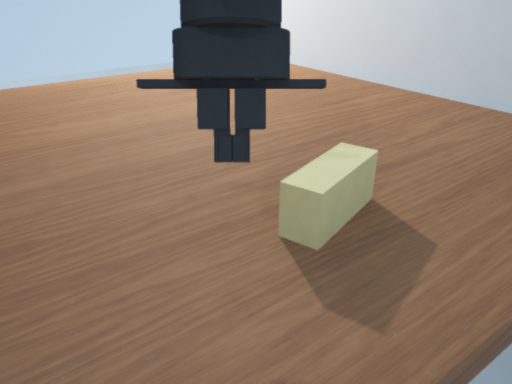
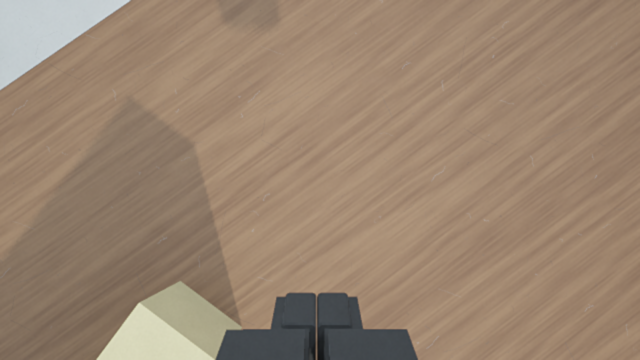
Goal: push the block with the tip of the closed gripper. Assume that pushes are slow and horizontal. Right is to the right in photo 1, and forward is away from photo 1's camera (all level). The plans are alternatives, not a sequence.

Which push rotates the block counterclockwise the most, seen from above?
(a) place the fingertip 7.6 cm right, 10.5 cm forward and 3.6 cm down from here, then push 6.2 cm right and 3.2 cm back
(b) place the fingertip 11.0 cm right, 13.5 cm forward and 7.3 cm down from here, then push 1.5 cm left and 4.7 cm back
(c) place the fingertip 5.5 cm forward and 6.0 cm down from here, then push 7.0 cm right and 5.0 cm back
(c)

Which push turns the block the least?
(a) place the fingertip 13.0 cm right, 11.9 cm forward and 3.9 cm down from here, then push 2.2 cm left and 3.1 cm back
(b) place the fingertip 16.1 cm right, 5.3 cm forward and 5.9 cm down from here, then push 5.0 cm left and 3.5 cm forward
(a)

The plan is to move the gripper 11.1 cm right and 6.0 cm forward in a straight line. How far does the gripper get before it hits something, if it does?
All the way

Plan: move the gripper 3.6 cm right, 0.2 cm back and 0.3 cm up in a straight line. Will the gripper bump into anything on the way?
No.

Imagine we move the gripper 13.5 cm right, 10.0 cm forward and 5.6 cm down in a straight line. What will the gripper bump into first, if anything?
The block

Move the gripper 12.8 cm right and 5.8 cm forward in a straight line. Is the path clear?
Yes
